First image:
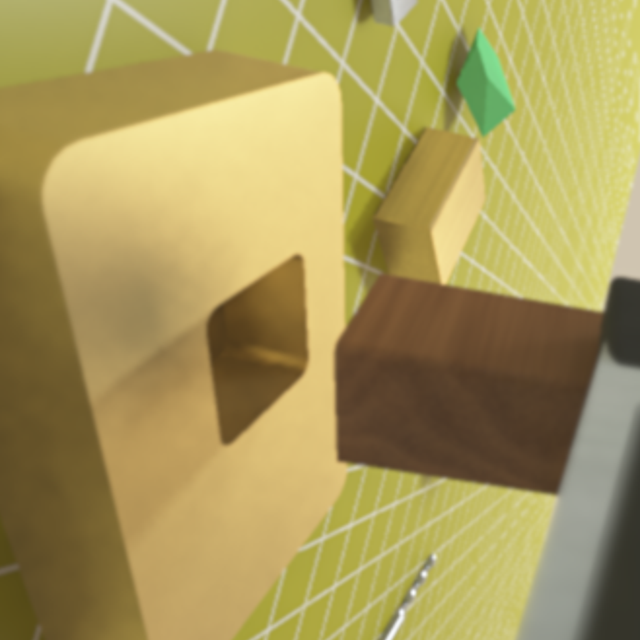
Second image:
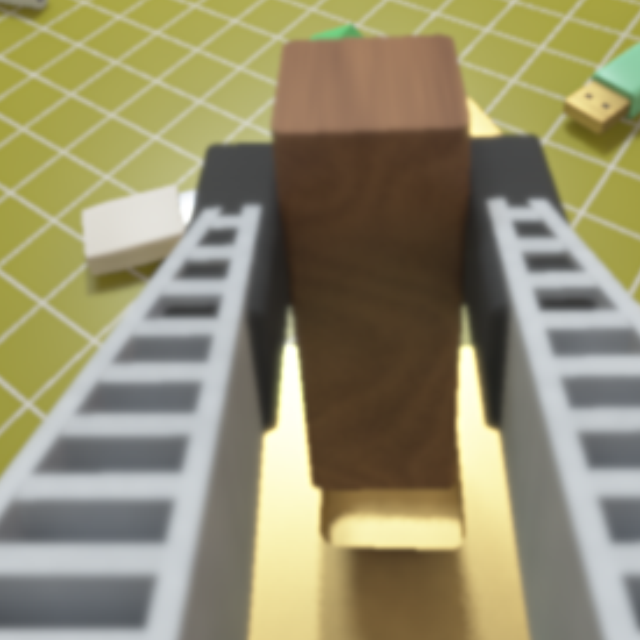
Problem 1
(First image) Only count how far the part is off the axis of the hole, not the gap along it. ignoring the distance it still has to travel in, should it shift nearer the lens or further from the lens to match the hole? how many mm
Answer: further from the lens, 0.8 mm

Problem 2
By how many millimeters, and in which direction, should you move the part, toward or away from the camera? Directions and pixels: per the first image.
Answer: 0.8 mm away from the camera

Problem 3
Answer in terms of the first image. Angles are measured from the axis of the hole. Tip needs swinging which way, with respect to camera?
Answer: Away from the camera.

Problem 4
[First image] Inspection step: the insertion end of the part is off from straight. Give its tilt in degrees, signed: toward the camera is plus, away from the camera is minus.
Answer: 7.6°

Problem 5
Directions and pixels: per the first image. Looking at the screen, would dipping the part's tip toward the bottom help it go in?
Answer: No

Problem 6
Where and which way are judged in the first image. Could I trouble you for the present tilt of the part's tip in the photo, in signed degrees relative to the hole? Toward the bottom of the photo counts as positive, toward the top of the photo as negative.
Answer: +4.9°

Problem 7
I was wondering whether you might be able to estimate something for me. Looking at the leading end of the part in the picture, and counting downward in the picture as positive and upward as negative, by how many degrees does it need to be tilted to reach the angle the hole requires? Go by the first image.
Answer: -4.9°

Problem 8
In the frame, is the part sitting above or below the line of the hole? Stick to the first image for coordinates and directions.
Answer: Above

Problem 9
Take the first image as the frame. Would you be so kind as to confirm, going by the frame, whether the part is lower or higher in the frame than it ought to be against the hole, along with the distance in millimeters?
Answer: Higher, 0.8 mm
